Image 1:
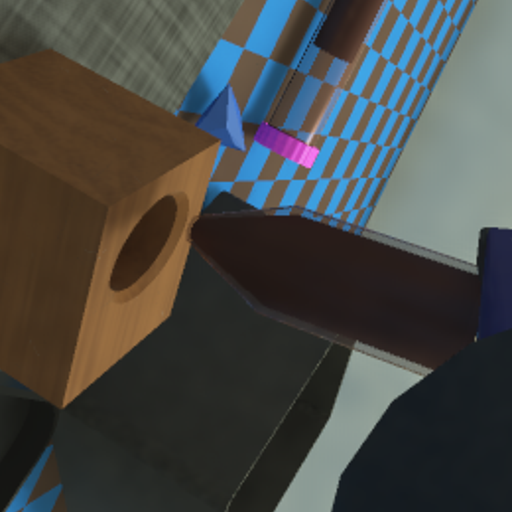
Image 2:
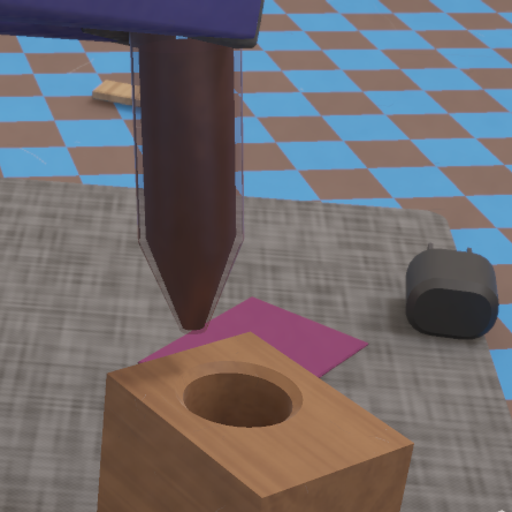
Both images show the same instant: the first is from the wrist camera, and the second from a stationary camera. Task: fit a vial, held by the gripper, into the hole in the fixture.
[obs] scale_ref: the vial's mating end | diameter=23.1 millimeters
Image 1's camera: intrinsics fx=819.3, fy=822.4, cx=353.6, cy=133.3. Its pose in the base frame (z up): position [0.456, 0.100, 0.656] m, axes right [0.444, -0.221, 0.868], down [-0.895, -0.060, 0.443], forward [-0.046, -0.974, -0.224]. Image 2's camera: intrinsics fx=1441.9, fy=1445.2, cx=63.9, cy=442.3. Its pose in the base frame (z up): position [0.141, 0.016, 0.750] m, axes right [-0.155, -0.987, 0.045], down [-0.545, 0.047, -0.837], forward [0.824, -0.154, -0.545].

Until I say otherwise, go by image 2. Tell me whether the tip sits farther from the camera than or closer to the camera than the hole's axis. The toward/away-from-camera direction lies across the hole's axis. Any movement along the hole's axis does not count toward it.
Farther

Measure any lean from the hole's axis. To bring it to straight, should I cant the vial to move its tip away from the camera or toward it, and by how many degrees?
Tip away from the camera, 9°

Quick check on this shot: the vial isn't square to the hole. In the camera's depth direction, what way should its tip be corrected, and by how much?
Away from the camera, 9°

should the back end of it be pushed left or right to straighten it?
right

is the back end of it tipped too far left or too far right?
left
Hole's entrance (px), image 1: [151, 247]
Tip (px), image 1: [193, 228]
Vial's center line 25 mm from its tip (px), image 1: [298, 266]
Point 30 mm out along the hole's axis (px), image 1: [263, 312]
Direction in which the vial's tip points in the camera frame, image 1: [-0.91, -0.27, 0.30]
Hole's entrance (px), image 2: [238, 393]
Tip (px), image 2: [193, 330]
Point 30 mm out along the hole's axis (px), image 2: [254, 270]
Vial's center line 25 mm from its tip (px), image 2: [190, 220]
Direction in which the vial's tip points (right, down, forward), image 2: [0.06, 0.92, 0.40]
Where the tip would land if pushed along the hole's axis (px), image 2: [189, 370]
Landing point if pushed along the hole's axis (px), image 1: [153, 206]
